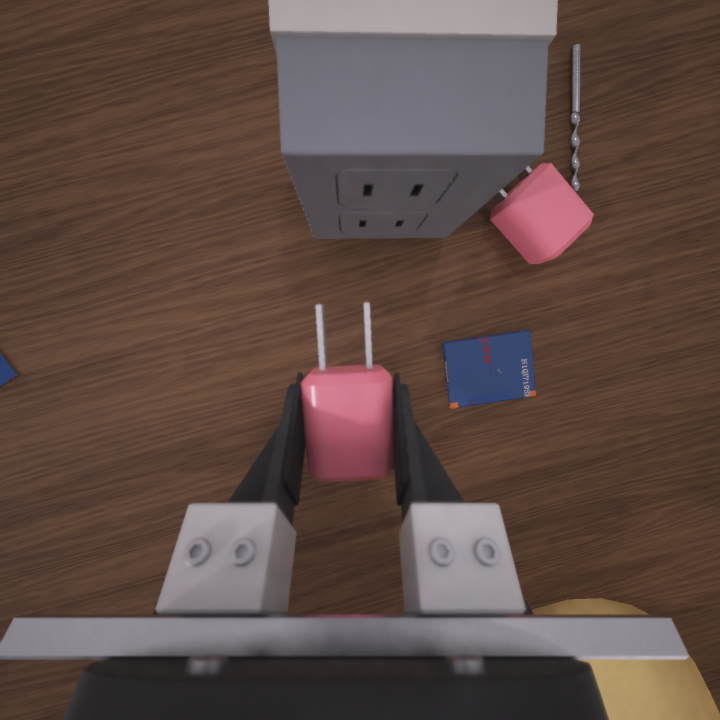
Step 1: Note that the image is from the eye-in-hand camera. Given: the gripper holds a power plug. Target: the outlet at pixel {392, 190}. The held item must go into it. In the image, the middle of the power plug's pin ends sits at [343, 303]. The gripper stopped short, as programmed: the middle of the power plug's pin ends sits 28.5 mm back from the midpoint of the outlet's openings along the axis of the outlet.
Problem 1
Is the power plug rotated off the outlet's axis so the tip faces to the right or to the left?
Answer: Left
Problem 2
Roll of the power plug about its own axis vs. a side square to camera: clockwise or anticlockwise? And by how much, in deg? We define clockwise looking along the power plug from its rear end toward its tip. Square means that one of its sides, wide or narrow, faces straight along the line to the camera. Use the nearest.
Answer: Anticlockwise, 3 degrees
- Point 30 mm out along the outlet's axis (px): [393, 307]
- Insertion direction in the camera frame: [-0.02, -0.99, -0.11]
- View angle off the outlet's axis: 69 degrees
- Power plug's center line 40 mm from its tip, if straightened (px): [346, 444]
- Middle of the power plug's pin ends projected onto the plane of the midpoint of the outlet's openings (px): [340, 193]
